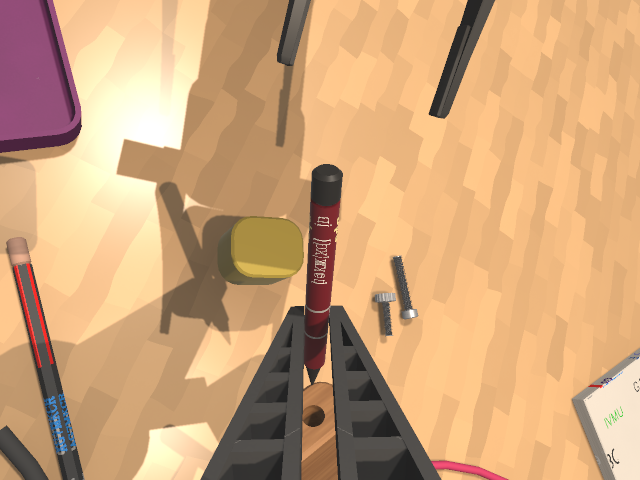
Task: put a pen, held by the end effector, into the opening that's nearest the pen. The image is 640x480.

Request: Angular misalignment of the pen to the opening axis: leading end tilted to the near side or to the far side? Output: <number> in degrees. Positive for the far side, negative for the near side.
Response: -3
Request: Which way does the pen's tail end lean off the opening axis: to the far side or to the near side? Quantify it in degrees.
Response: far side, 3°
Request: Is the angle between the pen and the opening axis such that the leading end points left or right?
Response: left
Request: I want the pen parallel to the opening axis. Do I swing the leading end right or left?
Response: right
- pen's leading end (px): x=312, y=384
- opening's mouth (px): x=313, y=415
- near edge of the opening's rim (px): x=313, y=426
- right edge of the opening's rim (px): x=324, y=415
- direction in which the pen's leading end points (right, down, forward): [-0.05, 0.78, 0.63]
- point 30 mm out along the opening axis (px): x=311, y=370
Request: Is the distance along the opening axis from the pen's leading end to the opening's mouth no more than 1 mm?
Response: no
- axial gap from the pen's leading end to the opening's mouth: 20.3 mm
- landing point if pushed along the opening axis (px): x=313, y=414
